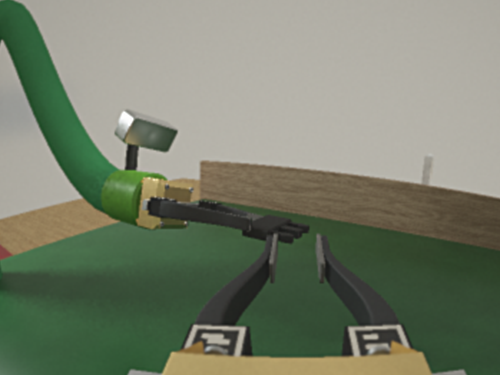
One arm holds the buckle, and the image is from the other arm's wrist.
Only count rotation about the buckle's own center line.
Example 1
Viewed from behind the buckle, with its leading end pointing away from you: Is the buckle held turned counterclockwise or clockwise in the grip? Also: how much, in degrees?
Clockwise, 13 degrees

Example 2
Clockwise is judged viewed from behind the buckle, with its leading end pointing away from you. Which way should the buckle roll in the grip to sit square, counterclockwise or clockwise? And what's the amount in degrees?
Counterclockwise, 13 degrees

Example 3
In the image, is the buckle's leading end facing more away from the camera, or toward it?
Toward

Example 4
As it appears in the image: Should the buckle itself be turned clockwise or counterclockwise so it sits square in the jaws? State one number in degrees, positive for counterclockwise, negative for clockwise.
-13

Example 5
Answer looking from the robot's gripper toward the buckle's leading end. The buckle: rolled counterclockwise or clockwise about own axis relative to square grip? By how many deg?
Clockwise, 13 degrees
